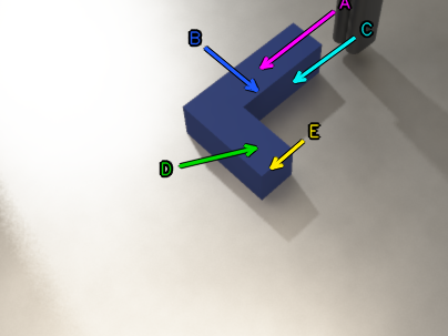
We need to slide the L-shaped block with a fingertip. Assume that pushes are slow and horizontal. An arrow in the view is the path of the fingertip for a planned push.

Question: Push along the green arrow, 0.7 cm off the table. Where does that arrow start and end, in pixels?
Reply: From (180, 165) to (255, 148)

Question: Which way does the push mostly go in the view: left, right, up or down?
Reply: right

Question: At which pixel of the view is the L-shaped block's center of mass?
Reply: (254, 107)

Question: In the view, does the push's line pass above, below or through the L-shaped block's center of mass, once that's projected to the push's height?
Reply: Below it

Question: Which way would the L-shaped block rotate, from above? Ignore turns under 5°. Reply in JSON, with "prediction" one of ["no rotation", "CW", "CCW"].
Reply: {"prediction": "CCW"}
